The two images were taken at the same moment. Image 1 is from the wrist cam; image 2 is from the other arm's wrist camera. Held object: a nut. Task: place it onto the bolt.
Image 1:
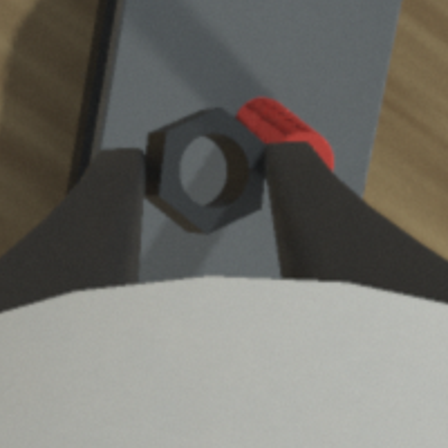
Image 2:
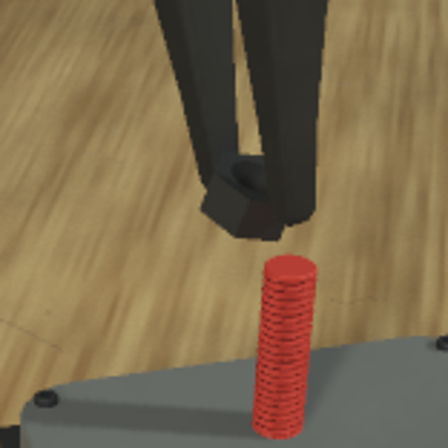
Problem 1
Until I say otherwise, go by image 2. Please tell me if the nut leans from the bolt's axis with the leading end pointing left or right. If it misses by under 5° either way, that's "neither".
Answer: Left
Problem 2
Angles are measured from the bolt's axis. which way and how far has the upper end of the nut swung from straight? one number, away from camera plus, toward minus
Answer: -5°
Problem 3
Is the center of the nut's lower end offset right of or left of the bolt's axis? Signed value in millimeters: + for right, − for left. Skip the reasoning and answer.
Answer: -7.6
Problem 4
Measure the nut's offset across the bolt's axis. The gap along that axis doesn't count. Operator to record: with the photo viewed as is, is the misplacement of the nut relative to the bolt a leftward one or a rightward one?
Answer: Leftward
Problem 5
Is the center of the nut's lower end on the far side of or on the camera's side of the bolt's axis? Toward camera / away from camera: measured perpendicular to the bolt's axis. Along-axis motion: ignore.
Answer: Far side
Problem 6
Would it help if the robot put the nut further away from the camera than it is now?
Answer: No
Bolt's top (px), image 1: (303, 163)
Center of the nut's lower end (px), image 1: (193, 170)
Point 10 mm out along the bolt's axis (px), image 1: (321, 180)
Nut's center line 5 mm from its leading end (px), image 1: (208, 170)
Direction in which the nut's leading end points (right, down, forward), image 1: [-0.30, 0.05, 0.95]
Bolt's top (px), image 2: (290, 265)
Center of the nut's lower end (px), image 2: (242, 215)
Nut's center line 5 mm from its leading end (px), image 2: (254, 188)
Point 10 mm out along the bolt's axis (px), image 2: (296, 201)
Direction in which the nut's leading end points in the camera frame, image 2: [-0.26, 0.71, 0.65]
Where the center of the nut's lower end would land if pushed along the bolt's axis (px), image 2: (241, 229)
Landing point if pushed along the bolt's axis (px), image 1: (190, 167)
